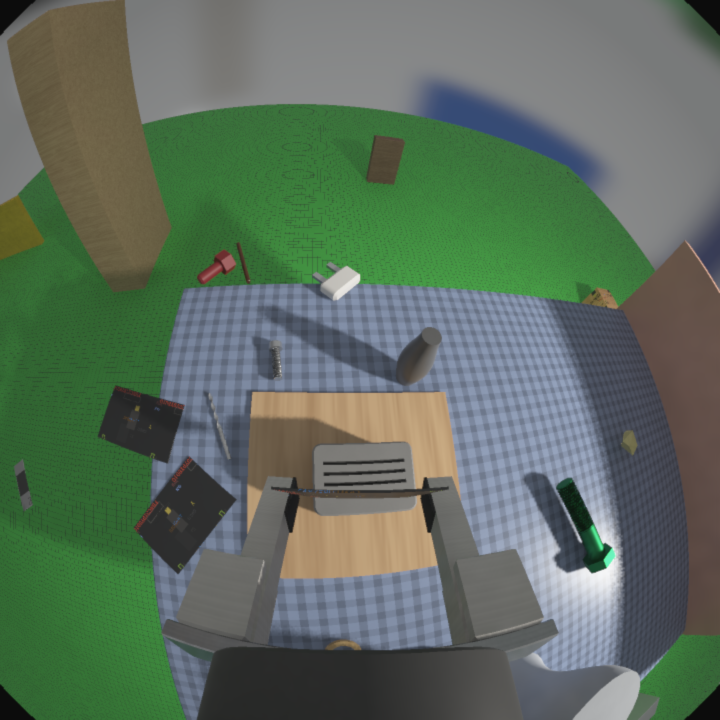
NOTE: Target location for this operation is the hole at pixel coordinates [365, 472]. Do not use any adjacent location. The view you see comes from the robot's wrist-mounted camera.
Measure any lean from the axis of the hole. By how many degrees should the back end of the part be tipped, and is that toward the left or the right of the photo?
8°, toward the right.

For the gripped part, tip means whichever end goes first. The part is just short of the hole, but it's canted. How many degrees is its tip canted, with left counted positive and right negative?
-8°

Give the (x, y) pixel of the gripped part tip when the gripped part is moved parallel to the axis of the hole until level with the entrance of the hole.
(354, 498)

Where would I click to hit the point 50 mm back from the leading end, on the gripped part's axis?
(360, 495)

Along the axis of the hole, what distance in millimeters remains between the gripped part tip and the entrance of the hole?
Unclear when looking along the axis: probably 10 to 31 mm. A side view would help.

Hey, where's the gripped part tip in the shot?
(360, 497)

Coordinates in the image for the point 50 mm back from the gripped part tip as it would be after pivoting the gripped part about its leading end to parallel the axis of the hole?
(377, 493)

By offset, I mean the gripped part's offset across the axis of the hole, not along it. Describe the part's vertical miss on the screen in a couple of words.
Too far down

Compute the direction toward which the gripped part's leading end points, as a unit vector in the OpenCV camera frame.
[0.00, 0.46, 0.89]

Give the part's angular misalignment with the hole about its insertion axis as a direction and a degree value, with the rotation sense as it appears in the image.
clockwise 3 deg

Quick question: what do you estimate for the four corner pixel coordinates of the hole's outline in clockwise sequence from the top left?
(323, 472), (405, 468), (405, 472), (323, 475)

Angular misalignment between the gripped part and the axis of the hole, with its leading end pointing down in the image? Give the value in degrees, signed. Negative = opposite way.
-1
